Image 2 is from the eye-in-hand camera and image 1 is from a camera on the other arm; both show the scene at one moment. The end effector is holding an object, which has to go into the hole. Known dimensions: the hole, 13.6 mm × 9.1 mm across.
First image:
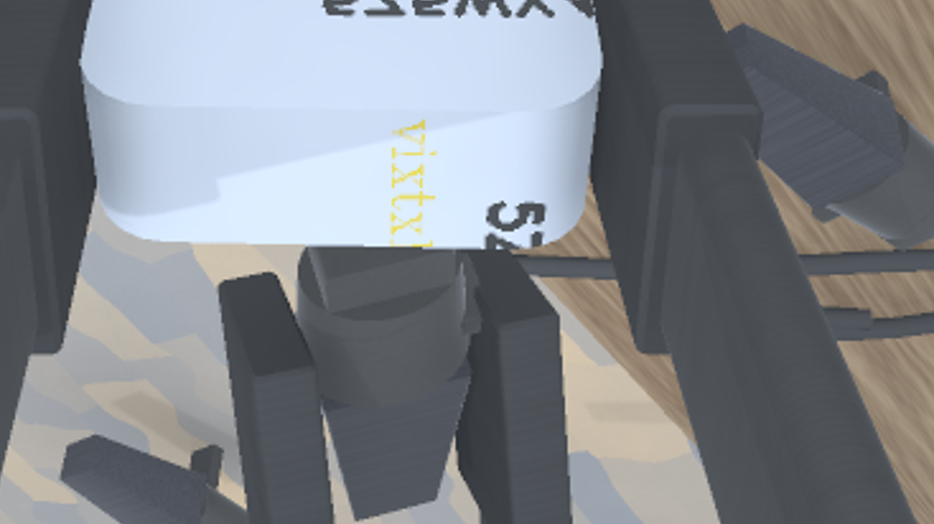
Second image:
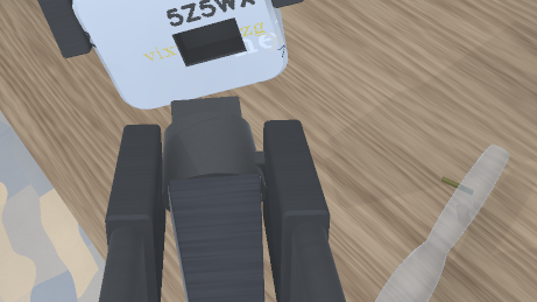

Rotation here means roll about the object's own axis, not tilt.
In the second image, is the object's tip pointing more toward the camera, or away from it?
Away
